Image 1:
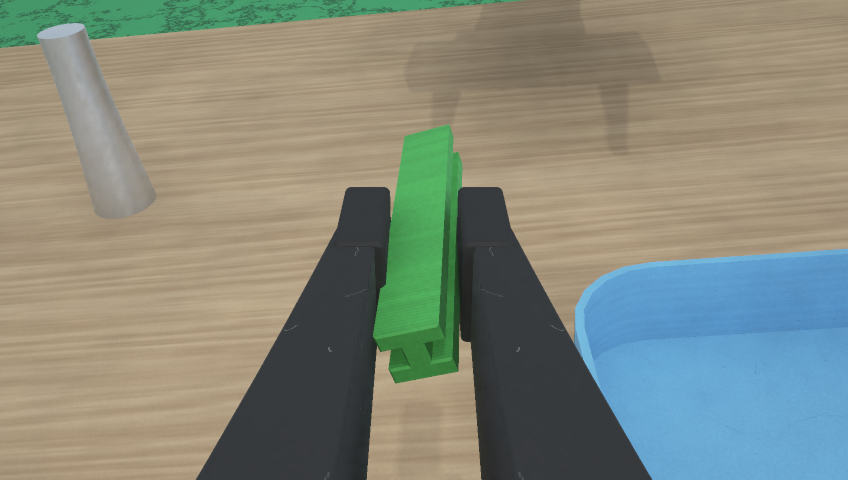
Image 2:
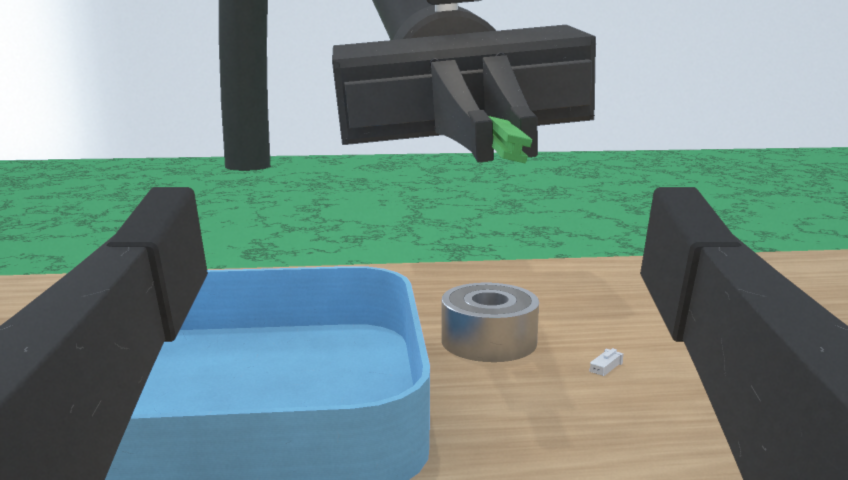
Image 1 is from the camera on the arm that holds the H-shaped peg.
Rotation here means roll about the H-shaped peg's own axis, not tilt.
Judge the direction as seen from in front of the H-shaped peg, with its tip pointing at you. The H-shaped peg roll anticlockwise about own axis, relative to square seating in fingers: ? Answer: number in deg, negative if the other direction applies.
-18

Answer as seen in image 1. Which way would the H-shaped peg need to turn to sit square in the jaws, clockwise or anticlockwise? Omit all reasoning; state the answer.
Clockwise

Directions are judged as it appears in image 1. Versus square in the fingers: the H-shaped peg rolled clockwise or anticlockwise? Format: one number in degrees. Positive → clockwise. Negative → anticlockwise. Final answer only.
-18

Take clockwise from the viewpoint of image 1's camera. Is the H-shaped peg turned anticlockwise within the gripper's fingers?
Yes
